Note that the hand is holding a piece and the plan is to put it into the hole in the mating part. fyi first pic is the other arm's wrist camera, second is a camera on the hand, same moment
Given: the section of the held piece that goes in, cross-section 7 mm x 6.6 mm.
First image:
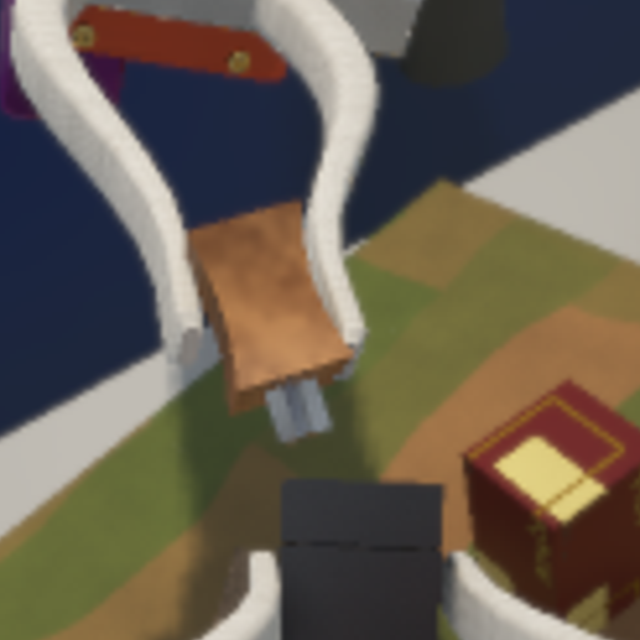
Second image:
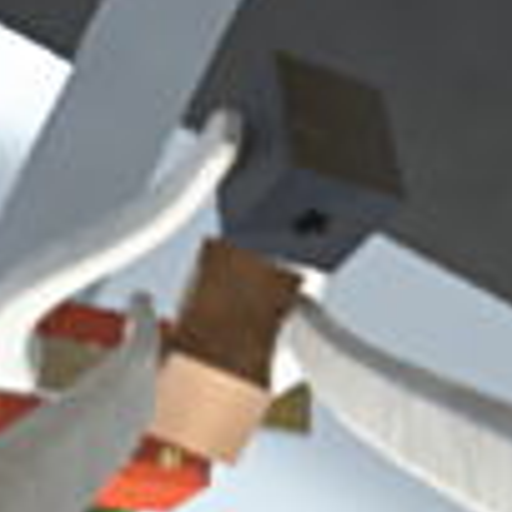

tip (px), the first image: [305, 437]
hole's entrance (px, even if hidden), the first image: [366, 485]
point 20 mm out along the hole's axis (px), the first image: [371, 336]
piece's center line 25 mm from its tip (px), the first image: [245, 258]
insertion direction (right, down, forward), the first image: [-0.04, 0.99, -0.12]
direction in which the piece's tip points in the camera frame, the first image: [0.31, 0.94, -0.15]
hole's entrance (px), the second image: [311, 223]
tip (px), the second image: [250, 261]
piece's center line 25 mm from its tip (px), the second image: [204, 392]
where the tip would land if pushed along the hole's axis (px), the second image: [247, 230]
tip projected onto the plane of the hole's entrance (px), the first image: [303, 481]
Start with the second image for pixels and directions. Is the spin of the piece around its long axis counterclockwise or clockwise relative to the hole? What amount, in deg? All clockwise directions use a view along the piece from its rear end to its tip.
Can't tell exactly from this view: probably between 11.0° clockwise and 30.0° counterclockwise. A closer look or another angle would help.
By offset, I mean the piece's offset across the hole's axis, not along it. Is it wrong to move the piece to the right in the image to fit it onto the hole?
No
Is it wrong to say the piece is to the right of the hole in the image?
Yes
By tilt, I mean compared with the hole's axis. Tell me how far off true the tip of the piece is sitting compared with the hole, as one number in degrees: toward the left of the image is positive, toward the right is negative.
-17.4°
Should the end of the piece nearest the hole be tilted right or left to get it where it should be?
left
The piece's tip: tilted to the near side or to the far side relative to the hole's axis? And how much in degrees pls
far side, 11.6°
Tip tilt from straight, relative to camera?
11.6° away from the camera.
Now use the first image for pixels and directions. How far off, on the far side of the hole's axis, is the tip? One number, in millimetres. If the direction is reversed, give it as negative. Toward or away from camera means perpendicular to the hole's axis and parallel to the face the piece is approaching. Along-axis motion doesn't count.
-4.8
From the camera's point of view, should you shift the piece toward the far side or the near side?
The far side
